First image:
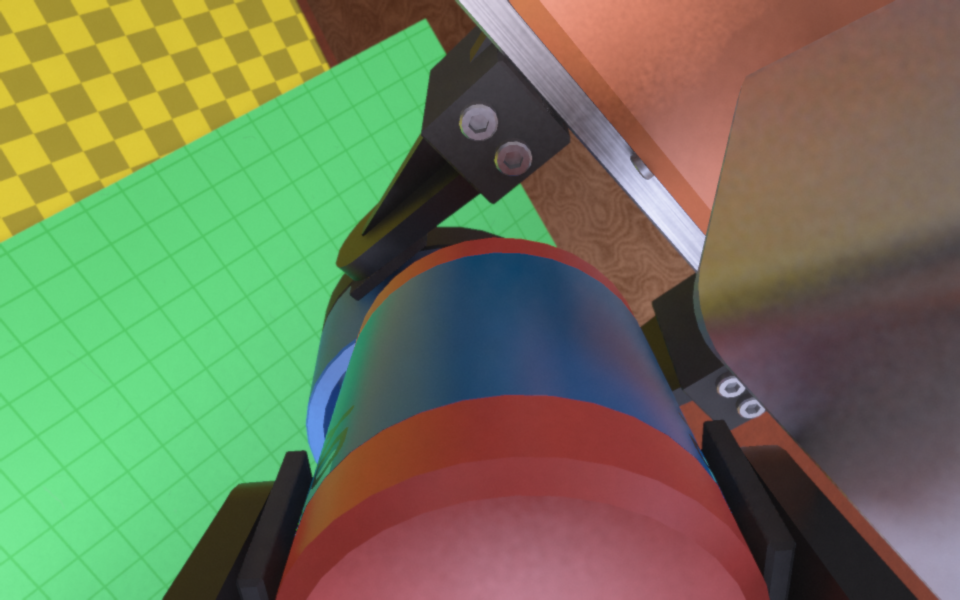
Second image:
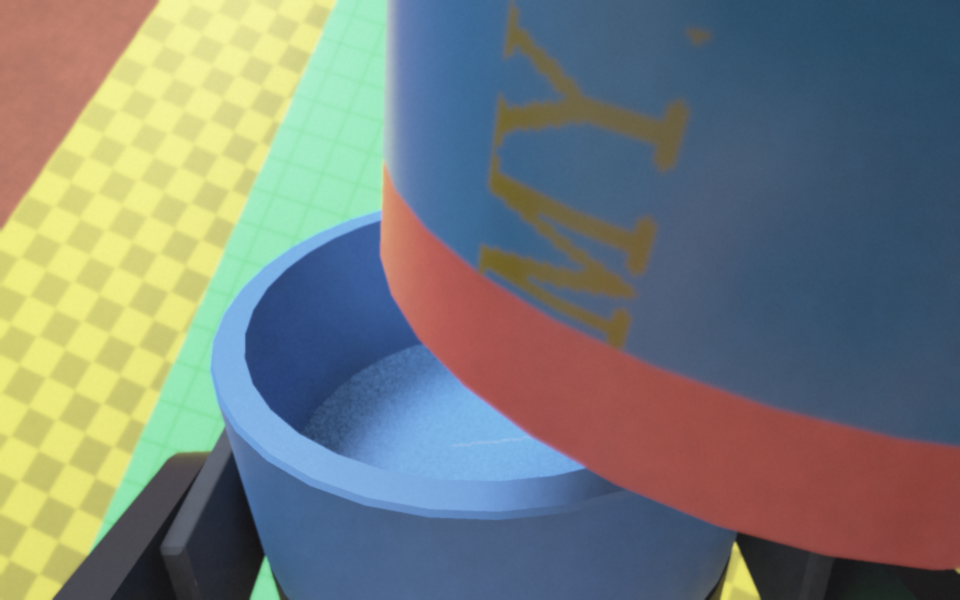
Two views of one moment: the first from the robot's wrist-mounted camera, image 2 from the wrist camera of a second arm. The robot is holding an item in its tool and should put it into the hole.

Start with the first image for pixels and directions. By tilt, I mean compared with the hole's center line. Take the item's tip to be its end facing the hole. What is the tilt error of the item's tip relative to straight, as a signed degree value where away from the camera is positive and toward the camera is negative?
+7.8°
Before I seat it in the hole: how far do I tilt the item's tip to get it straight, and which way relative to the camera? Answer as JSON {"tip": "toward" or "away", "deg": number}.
{"tip": "toward", "deg": 7.8}
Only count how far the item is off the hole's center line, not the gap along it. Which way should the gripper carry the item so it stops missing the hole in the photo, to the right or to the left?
It should carry it to the left.
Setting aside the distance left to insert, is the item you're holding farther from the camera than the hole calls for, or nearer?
Nearer
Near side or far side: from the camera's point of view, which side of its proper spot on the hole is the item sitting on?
Near side
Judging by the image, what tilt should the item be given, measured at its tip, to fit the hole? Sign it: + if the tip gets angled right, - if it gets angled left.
-3.2°
